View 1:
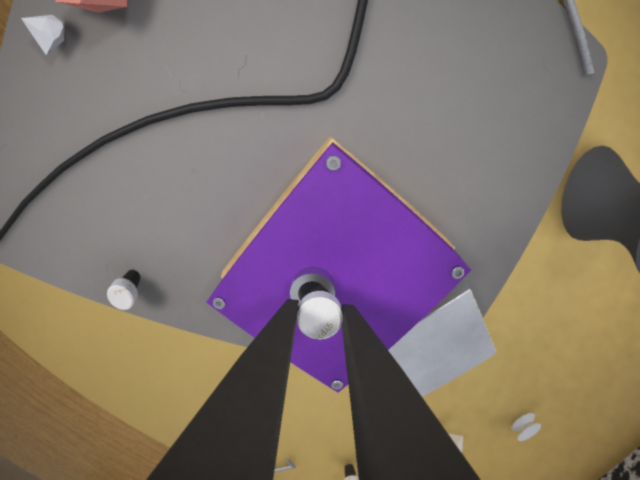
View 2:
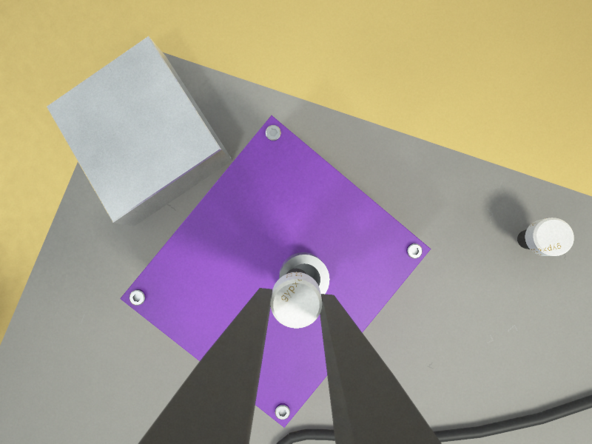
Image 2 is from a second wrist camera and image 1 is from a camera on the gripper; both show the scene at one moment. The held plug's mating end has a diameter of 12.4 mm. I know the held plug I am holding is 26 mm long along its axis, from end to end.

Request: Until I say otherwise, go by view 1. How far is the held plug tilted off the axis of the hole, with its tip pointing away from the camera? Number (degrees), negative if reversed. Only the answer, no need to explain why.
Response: 9

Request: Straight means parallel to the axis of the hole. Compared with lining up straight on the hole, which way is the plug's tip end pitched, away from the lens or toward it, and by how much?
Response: Away from the lens, 9°

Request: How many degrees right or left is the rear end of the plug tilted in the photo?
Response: 2° right.

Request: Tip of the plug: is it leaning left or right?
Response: Left.

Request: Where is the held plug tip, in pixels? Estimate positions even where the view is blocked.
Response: (319, 297)

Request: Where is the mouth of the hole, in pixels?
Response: (312, 294)

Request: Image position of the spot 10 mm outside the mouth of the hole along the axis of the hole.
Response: (310, 304)

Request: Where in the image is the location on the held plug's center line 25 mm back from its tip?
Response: (319, 319)

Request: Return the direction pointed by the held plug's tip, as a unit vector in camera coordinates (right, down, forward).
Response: [0.00, -0.17, 0.98]

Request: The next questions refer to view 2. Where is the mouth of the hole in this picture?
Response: (304, 279)

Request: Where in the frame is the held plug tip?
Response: (296, 280)

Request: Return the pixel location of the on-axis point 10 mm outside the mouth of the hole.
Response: (306, 284)

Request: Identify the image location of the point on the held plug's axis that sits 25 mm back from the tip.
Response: (296, 304)

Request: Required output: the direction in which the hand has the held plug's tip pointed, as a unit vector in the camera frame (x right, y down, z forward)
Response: [0.00, -0.17, 0.98]

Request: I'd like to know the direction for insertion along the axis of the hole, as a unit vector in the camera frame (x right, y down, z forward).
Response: [-0.05, -0.03, 1.00]

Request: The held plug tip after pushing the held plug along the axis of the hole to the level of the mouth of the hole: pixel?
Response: (296, 279)

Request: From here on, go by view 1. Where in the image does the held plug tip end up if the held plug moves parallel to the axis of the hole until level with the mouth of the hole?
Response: (319, 294)

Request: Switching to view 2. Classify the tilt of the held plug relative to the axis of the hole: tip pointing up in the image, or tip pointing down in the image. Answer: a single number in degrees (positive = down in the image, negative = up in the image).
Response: -8

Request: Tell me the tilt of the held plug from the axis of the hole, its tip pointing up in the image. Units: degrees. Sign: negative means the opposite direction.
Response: 8

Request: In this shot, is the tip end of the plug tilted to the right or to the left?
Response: It's tilted to the right.
